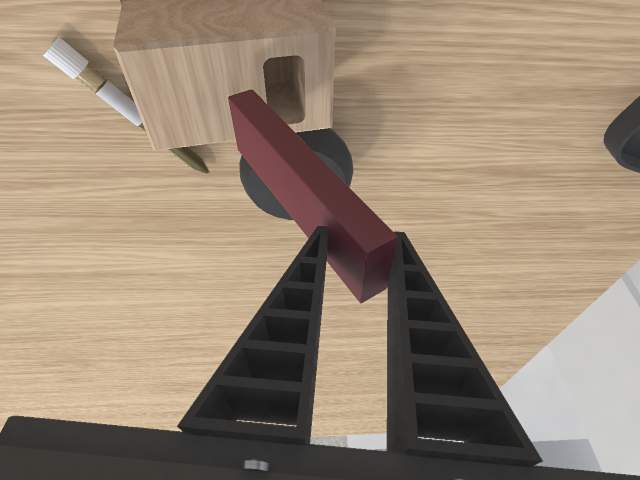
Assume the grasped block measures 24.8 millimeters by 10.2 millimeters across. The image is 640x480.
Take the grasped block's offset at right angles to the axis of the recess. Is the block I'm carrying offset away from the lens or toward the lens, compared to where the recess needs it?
It's offset away from the lens.
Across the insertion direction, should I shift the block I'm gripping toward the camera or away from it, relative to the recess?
I should shift it toward the camera.
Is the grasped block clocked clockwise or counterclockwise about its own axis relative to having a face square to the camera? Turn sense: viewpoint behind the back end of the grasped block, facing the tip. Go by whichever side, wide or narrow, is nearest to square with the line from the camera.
clockwise
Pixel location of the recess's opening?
(285, 92)
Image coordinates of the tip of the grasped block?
(245, 121)
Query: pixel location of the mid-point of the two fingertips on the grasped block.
(359, 243)
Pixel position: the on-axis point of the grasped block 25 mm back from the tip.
(275, 155)
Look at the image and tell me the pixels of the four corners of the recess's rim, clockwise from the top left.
(262, 58), (304, 54), (305, 122), (269, 126)
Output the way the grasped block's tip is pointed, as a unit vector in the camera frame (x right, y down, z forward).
[-0.54, -0.63, 0.56]
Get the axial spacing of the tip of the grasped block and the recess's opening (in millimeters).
11
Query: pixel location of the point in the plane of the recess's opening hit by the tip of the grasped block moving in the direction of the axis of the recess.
(242, 106)
